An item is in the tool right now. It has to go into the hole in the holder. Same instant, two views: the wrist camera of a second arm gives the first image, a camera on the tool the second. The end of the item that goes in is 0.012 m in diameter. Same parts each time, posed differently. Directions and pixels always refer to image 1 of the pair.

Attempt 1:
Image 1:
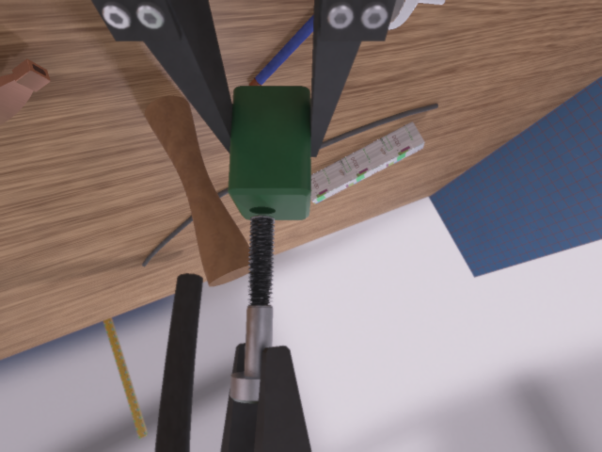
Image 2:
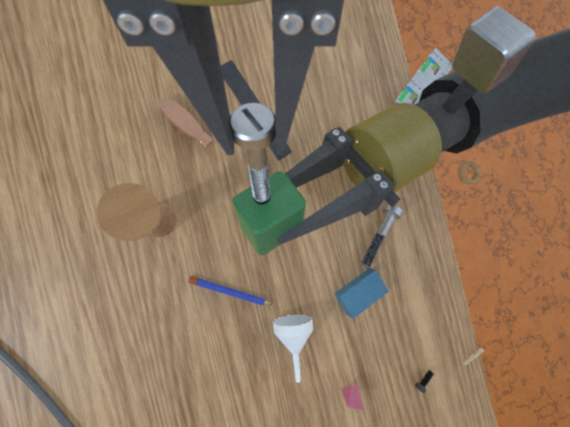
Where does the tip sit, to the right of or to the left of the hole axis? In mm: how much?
right, 0.1 mm
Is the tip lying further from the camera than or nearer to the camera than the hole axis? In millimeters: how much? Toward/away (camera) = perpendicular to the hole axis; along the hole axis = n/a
further, 0.1 mm
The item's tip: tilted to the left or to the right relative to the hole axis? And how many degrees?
0°
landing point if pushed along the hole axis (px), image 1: (262, 210)
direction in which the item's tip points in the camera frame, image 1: [0.00, -0.97, 0.25]
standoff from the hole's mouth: 3.7 mm

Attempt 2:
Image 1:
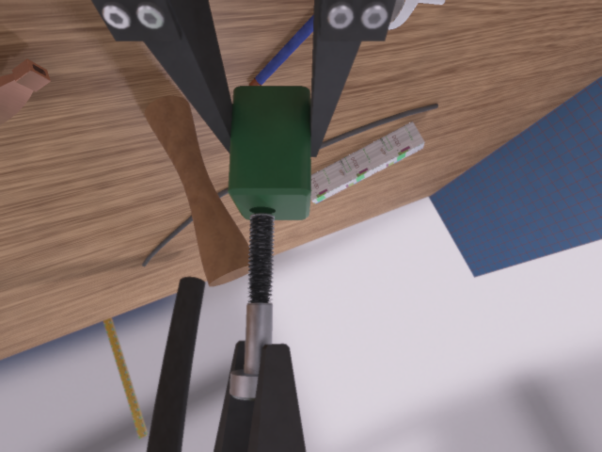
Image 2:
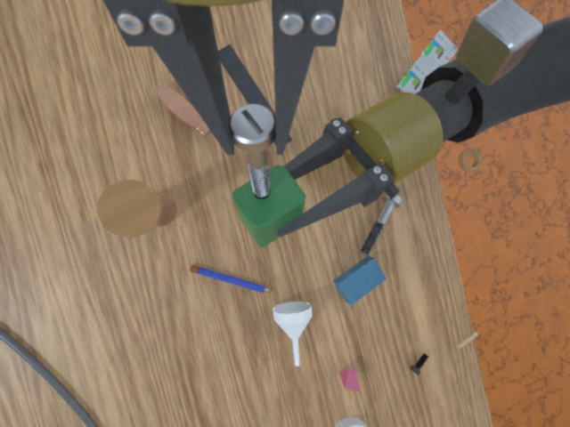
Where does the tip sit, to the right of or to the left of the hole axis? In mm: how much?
0.0 mm
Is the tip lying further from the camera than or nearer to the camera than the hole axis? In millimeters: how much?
0.0 mm
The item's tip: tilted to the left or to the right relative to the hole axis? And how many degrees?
0°
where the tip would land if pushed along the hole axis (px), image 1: (262, 210)
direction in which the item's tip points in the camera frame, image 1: [0.00, -0.97, 0.25]
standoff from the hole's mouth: 2.7 mm

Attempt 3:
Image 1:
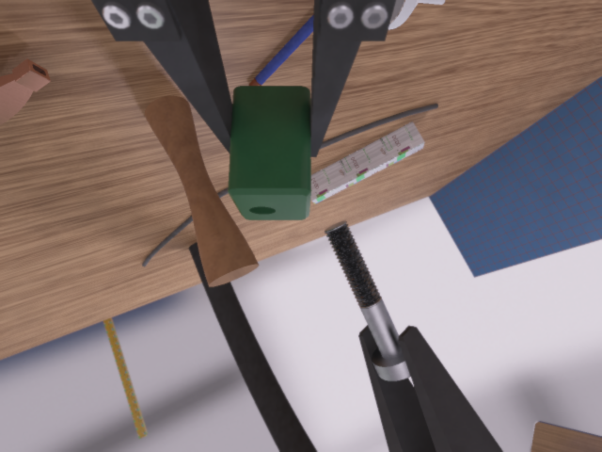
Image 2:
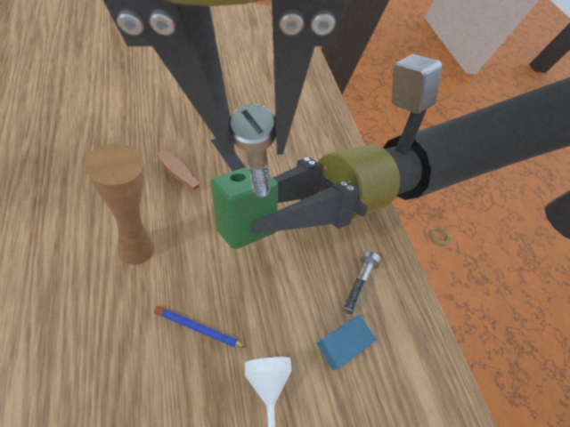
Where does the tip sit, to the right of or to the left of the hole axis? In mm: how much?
right, 34.1 mm
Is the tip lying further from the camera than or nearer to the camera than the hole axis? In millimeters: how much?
nearer, 0.5 mm
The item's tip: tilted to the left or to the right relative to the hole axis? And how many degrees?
left, 25°
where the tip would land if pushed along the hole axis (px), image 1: (334, 210)
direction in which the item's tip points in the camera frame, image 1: [-0.43, -0.90, -0.11]
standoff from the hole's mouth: 7.4 mm

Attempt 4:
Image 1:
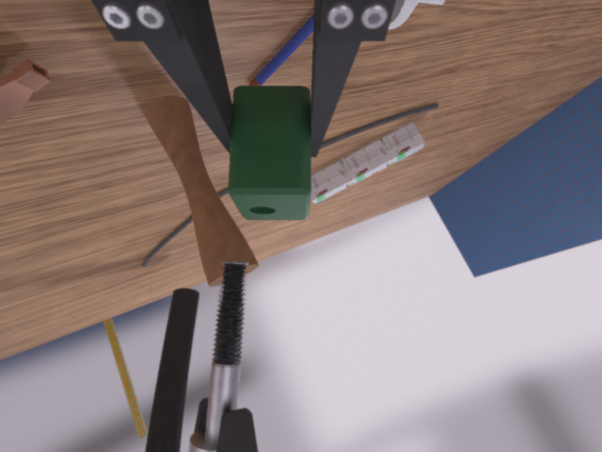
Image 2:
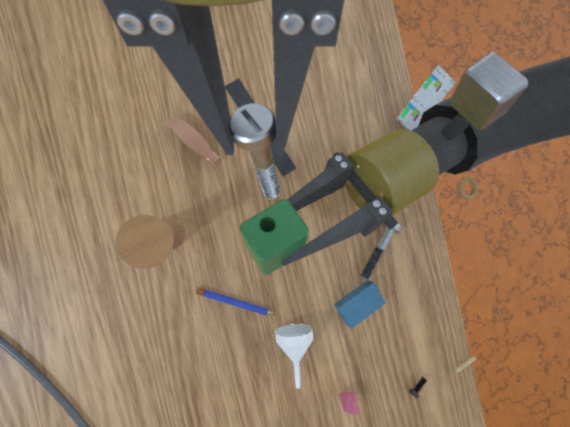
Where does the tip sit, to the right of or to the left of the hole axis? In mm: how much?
left, 11.3 mm
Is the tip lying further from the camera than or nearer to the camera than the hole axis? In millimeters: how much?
nearer, 9.5 mm
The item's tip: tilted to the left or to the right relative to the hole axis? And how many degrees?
right, 2°
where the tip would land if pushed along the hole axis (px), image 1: (237, 203)
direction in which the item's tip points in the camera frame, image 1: [0.05, -0.99, 0.16]
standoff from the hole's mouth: 26.1 mm

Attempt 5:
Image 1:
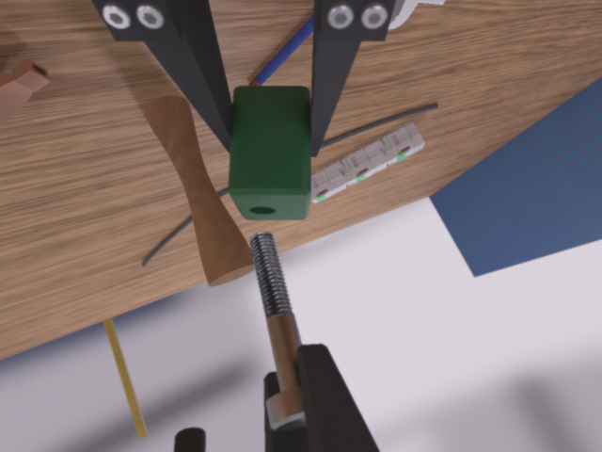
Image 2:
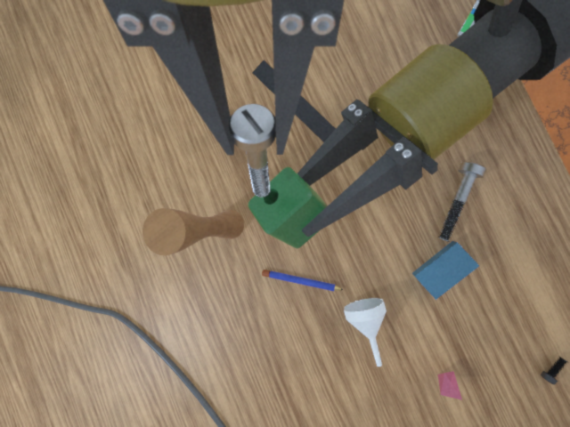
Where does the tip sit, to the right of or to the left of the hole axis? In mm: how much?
0.0 mm
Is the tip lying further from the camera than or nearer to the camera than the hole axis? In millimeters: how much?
0.0 mm
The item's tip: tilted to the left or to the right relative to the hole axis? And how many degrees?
left, 12°
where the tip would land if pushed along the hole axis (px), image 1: (262, 210)
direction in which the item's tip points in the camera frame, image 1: [-0.25, -0.77, 0.59]
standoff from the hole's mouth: 13.5 mm
